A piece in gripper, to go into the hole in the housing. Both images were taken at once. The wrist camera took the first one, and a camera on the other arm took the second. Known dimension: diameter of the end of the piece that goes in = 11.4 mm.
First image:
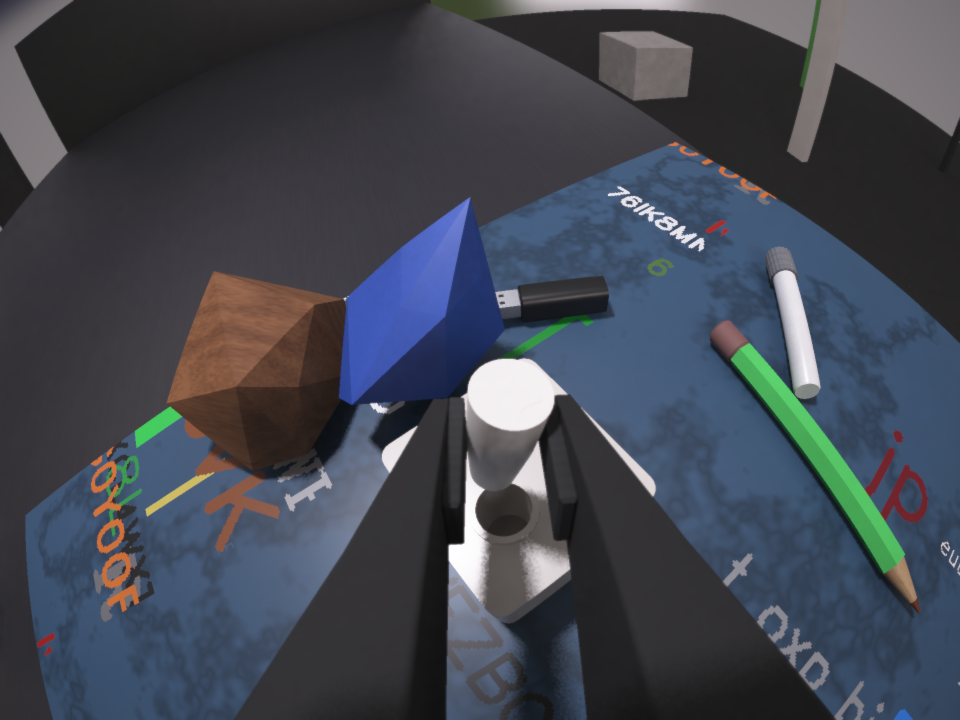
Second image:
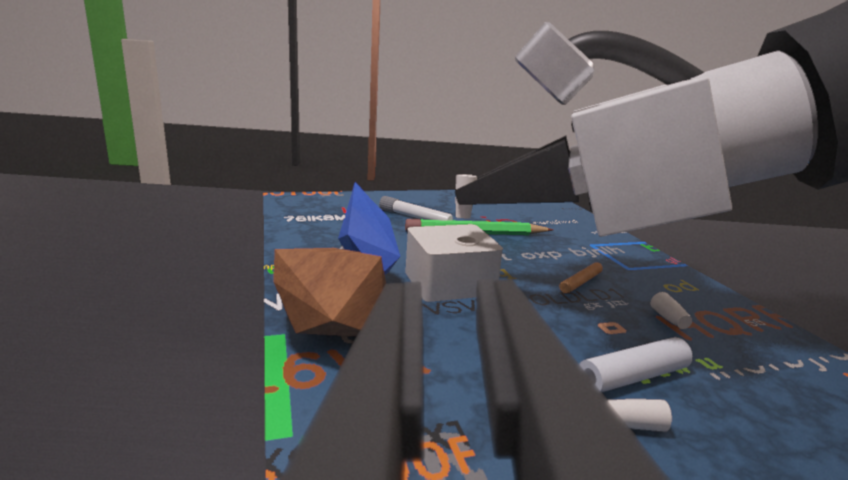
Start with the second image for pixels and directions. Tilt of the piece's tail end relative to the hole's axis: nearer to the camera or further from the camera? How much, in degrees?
11° further
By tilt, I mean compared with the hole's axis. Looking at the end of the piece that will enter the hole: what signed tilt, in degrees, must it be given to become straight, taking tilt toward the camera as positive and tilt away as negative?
-11°
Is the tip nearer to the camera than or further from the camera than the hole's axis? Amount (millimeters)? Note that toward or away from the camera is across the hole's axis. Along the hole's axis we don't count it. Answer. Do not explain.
0.4 mm nearer
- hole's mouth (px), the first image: (503,508)
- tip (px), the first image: (492,469)
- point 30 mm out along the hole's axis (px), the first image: (491,449)
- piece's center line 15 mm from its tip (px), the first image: (502,428)
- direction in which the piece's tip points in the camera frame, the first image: [-0.08, 0.63, 0.77]
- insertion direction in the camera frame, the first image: [0.11, 0.59, 0.80]
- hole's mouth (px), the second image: (466,239)
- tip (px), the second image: (463,217)
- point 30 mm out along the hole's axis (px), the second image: (471,192)
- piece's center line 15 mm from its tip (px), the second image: (465,192)
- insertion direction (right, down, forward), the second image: [-0.07, 0.93, 0.36]
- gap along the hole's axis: 14.3 mm
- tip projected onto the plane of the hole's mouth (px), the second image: (461,239)
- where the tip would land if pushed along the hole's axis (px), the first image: (498,494)
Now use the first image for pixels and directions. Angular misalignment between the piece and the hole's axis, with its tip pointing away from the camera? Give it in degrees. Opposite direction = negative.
-1
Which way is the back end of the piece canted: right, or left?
It's canted right.
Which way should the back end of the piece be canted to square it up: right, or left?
It should be canted left.
